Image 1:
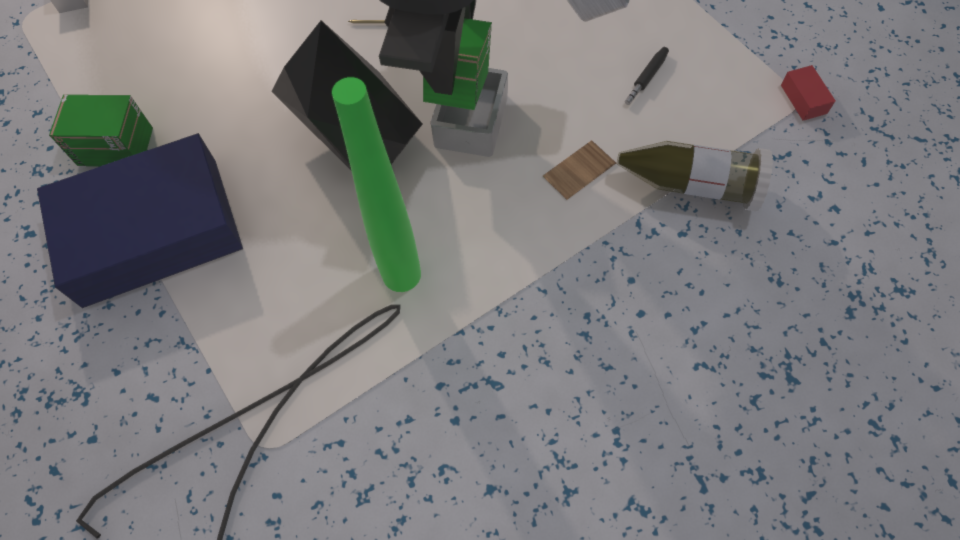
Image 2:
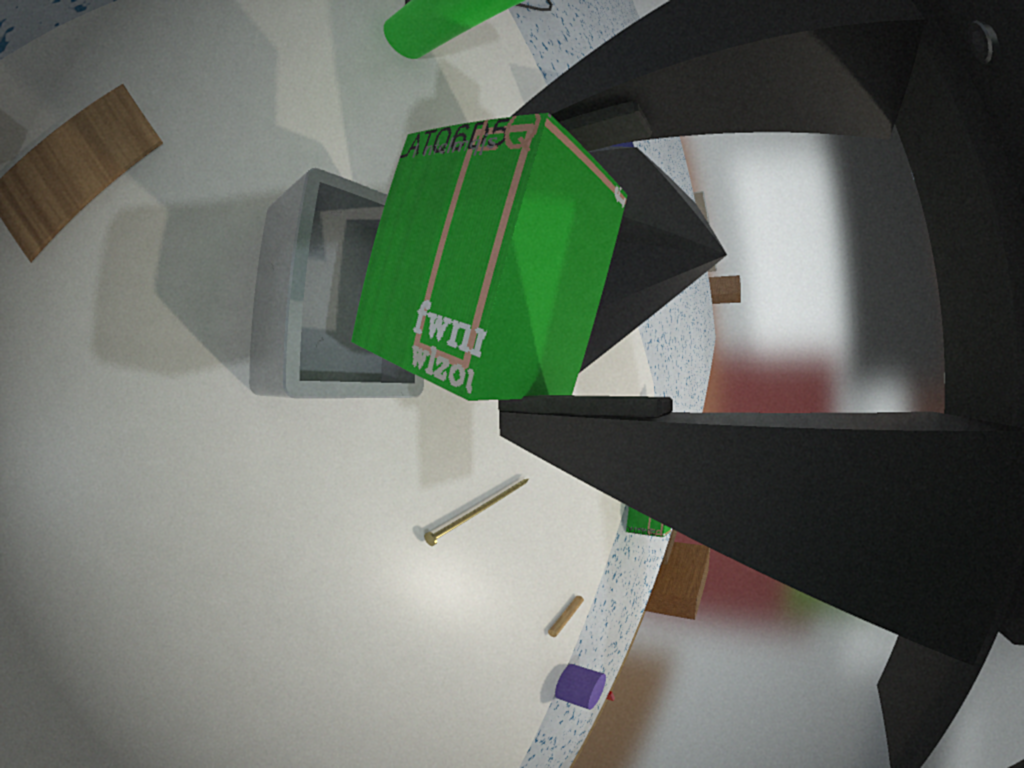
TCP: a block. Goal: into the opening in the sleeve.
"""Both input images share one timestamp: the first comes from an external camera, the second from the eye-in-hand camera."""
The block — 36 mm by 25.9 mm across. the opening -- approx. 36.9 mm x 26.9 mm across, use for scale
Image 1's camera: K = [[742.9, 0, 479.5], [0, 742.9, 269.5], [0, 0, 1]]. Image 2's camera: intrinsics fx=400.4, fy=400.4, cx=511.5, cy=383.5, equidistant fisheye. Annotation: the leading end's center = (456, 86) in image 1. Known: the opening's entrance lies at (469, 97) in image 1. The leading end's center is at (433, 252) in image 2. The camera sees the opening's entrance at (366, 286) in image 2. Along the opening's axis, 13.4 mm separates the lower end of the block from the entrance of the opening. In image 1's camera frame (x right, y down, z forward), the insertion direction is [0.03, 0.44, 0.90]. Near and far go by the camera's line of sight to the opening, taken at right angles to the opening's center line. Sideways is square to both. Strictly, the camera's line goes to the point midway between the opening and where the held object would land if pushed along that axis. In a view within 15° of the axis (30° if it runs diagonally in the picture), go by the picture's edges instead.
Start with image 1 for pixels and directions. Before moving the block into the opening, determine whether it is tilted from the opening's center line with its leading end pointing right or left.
Left
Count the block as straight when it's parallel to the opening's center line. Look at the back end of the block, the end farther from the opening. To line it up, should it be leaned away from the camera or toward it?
Toward it
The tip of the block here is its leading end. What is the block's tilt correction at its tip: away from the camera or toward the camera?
The tip needs 18° away from the camera.
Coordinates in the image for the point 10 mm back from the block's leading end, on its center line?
(457, 69)
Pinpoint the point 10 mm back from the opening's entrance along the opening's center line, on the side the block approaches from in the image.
(468, 84)
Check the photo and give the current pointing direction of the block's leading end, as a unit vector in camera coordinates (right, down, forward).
[-0.06, 0.69, 0.72]
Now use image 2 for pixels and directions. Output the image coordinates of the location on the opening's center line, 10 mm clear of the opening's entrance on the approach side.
(398, 277)
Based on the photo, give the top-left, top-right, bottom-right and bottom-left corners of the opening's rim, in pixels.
(319, 181), (422, 220), (414, 383), (299, 380)
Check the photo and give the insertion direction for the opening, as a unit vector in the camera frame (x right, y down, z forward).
[-0.82, 0.00, 0.57]
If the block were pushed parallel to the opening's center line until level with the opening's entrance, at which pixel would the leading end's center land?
(388, 266)
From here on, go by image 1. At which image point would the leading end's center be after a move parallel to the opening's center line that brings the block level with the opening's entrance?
(458, 103)
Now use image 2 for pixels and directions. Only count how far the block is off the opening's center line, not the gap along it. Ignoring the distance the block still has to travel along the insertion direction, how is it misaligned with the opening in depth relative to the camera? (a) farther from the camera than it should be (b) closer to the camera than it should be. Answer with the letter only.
a
